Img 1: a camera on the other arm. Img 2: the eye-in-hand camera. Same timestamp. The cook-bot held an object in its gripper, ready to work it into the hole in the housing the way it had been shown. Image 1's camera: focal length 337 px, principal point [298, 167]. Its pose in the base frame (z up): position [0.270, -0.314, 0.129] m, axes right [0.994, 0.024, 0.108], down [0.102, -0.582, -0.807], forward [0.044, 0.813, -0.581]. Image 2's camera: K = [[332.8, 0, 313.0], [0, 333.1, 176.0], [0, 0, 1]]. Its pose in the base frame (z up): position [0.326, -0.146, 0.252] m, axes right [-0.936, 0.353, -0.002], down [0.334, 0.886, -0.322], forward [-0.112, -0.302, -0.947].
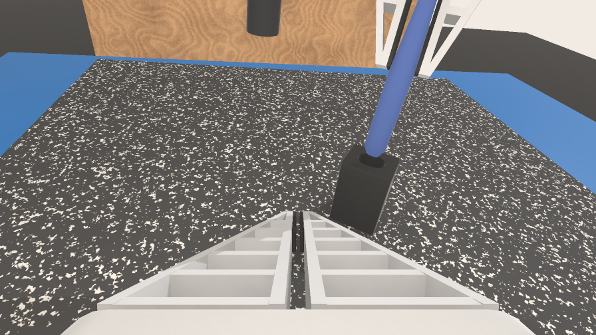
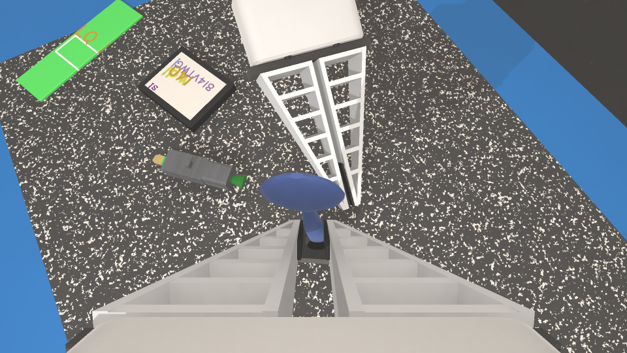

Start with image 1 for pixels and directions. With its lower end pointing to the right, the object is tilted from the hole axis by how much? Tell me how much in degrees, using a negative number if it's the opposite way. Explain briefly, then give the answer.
Lower end at [372, 153]
50 mm back along its center line: [408, 53]
If it were straight, that would be at [401, 51]
The difference has a component of 7.2 px to the right
At about 2.53 px/mm, that's 7.2 / 2.53 = 2.8 mm
Its rear end leans asin(2.8 / 50) = 3° that way, so its lower end points to the left
Answer: -3

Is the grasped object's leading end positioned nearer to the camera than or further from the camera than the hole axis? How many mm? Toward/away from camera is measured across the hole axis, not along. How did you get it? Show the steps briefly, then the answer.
Lower end at [372, 153], hole at [371, 160]
Gap along the axis ≈ 4.9 mm
Pushed straight in, it lands at [370, 162]
Its miss has a component of 1.9 px nearer to the camera
Scale that way ≈ 1.06 px/mm
Offset = 1.9 / 1.06 = 1.8 mm
Answer: 1.8 mm nearer

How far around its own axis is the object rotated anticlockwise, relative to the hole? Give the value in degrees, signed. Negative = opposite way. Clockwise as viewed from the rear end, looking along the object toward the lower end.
1

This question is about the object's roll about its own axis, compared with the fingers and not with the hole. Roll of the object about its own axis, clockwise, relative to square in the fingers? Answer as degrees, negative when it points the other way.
2
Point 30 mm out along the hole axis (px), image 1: [387, 106]
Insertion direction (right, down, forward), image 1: [-0.11, 0.81, 0.58]
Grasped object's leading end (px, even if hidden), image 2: [317, 237]
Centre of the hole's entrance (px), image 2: [316, 241]
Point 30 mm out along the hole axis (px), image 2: [317, 233]
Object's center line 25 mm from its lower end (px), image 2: [315, 230]
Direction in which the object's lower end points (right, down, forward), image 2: [0.06, 0.31, 0.95]
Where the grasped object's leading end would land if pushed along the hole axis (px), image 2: [317, 238]

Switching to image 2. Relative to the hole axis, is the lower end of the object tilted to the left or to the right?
Right
